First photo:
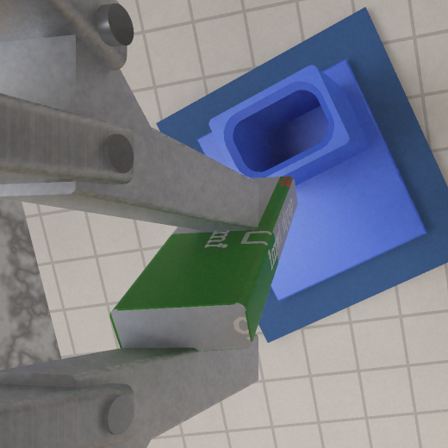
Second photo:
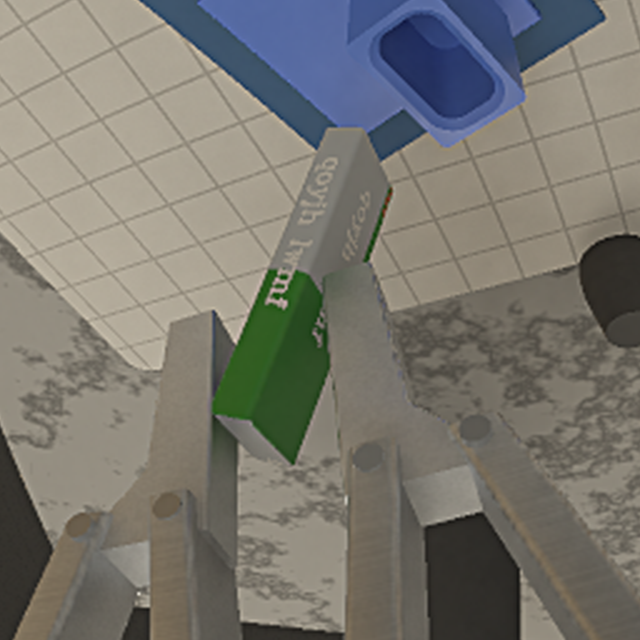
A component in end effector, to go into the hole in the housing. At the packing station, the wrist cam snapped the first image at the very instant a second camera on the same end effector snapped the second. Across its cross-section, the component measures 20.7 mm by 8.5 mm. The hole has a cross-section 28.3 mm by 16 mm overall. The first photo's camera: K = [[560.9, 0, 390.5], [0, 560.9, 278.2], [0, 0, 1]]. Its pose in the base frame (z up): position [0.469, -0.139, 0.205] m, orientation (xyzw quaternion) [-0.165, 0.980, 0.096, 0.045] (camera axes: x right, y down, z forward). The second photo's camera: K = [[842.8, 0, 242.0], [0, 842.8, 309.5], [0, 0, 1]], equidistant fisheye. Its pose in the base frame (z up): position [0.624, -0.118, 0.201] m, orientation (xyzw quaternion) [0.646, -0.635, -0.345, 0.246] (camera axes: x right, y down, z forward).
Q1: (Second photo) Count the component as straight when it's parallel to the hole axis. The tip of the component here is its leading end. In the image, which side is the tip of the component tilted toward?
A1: Right
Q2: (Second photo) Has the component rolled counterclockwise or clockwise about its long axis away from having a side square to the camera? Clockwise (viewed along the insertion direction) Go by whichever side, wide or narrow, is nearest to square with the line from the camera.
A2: counterclockwise
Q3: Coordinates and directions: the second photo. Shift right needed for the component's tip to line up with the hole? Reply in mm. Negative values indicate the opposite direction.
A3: 16.5
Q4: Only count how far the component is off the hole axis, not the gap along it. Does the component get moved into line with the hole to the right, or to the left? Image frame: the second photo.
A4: right
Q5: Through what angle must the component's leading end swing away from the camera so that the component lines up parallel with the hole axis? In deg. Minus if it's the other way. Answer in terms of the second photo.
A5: 13
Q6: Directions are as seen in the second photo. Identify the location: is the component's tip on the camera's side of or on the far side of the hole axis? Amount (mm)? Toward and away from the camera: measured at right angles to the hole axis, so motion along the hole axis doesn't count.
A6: 5.3 mm to the far side
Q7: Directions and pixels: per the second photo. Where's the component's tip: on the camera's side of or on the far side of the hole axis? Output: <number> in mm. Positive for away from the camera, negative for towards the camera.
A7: 5.3
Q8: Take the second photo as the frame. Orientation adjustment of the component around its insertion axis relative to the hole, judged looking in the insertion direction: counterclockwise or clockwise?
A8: counterclockwise
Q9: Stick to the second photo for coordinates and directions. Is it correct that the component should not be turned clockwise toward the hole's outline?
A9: Yes
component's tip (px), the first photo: [255, 194]
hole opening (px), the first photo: [278, 131]
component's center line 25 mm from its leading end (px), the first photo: [233, 234]
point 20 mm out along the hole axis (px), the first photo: [253, 124]
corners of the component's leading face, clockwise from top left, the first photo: [210, 179], [294, 175], [298, 207], [217, 212]
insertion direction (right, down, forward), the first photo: [0.12, -0.17, 0.98]
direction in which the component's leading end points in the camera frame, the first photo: [-0.03, -0.47, 0.88]
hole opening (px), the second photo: [438, 72]
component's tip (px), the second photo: [361, 160]
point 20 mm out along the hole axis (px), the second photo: [442, 127]
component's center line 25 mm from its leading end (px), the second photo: [322, 262]
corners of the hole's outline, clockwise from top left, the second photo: [368, 50], [426, 8], [505, 95], [448, 131]
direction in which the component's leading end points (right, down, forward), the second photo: [0.36, -0.85, 0.39]
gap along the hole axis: 24.3 mm
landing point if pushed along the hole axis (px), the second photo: [364, 92]
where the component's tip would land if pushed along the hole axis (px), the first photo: [284, 191]
